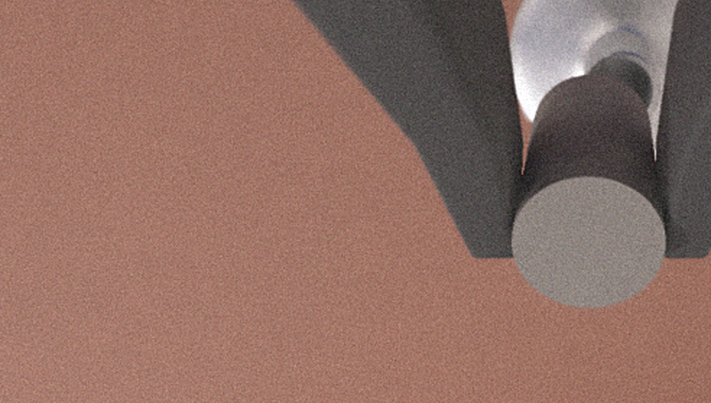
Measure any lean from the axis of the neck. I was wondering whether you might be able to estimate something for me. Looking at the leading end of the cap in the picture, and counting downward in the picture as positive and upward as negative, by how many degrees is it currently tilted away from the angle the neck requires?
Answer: -8°

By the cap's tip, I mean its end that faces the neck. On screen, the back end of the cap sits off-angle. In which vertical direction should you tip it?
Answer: Up

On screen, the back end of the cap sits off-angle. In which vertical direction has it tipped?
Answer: Down

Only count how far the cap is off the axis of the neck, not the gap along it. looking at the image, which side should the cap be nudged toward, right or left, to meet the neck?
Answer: right

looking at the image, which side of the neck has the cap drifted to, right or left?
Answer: left
